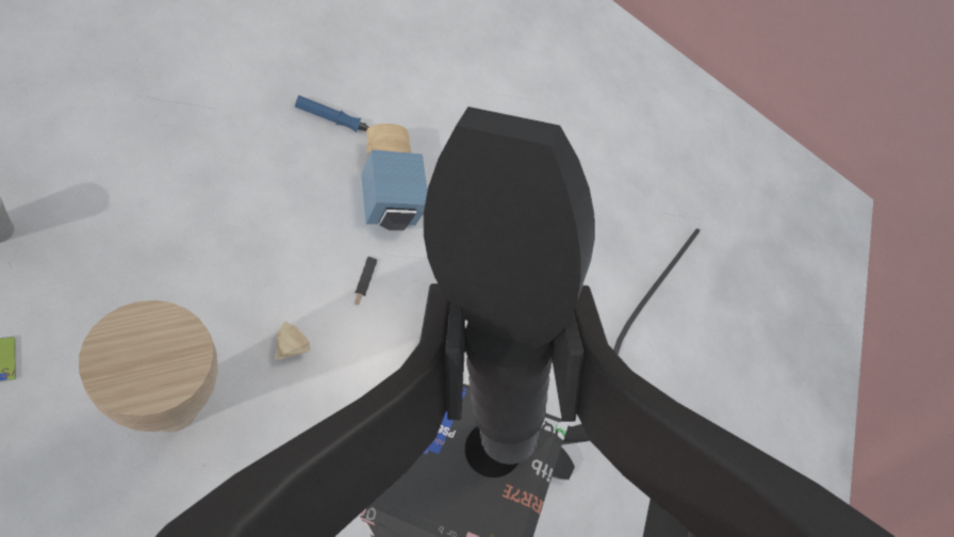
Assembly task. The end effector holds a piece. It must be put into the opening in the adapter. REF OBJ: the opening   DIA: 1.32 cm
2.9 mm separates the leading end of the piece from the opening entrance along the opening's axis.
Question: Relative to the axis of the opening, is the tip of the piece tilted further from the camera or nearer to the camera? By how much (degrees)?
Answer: 1° further

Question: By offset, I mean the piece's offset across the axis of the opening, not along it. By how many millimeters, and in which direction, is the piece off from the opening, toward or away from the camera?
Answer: 2 mm away from the camera

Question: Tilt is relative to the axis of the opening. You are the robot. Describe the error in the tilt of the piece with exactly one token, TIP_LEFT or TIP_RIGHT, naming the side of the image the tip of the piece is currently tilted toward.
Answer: TIP_RIGHT

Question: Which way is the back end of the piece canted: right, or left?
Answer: It's canted left.
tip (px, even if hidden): [509, 436]
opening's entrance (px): [493, 448]
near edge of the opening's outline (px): [490, 477]
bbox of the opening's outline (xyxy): [464, 421, 521, 477]
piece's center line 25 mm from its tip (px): [509, 387]
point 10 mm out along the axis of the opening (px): [494, 431]
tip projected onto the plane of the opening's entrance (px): [508, 441]
